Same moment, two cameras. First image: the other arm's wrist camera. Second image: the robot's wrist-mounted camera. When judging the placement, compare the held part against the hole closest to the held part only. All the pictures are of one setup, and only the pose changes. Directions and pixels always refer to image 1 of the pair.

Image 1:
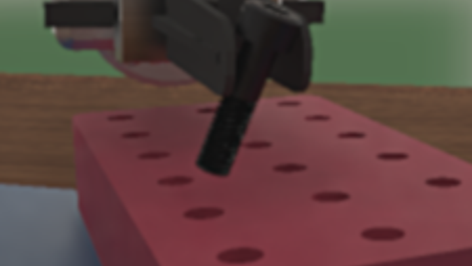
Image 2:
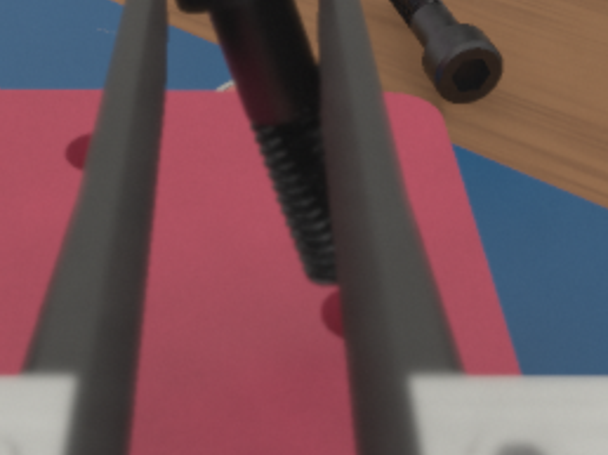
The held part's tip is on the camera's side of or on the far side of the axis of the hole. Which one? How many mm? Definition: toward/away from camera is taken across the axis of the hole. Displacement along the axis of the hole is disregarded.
Far side, 4.0 mm
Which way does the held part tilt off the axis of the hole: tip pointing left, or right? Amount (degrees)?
Left, 22°
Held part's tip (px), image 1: [211, 169]
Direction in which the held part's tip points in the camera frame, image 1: [-0.39, 0.90, 0.18]

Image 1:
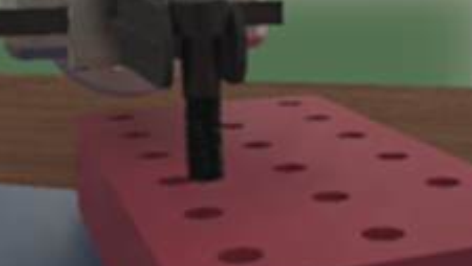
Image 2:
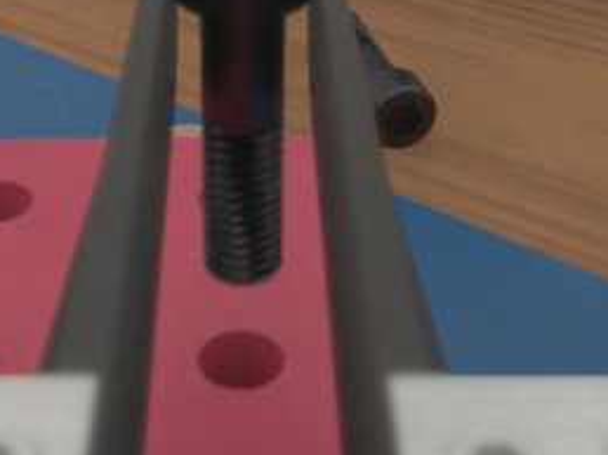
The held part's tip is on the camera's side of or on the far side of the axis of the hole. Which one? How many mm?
Camera's side, 4.9 mm
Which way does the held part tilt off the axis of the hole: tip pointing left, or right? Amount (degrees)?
0°
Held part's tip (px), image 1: [205, 178]
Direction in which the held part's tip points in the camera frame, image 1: [0.01, 0.99, 0.17]

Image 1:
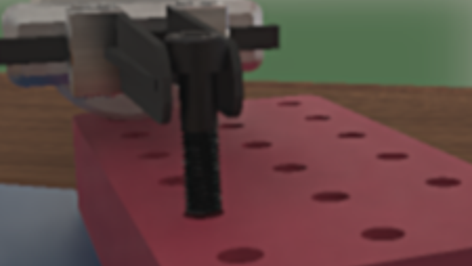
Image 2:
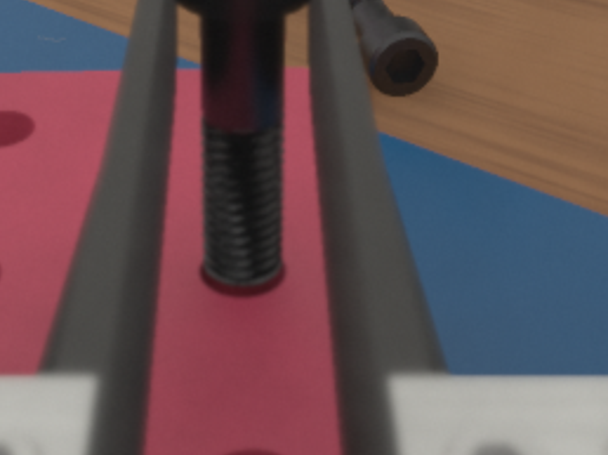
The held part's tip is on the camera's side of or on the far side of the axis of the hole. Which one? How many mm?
0.0 mm
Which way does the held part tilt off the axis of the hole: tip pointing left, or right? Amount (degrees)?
0°
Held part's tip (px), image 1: [203, 209]
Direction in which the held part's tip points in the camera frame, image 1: [0.01, 0.98, 0.17]

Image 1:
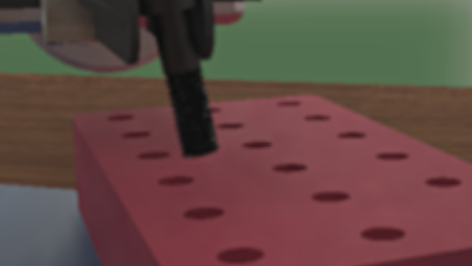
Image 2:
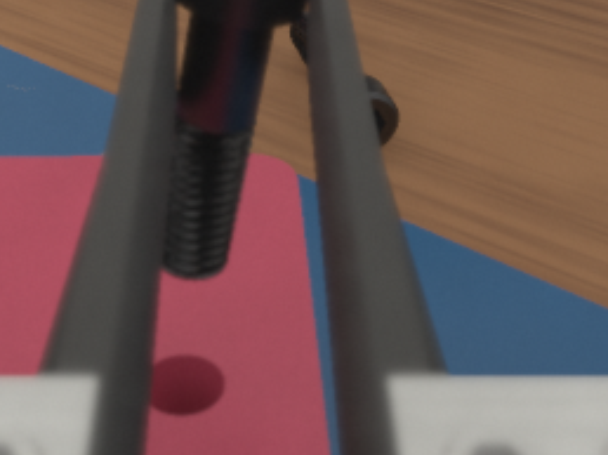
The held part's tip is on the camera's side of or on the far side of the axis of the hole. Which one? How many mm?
Camera's side, 3.9 mm
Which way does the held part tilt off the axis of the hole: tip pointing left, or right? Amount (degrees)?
Right, 9°
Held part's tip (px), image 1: [200, 152]
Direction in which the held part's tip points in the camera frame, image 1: [0.16, 0.96, 0.22]
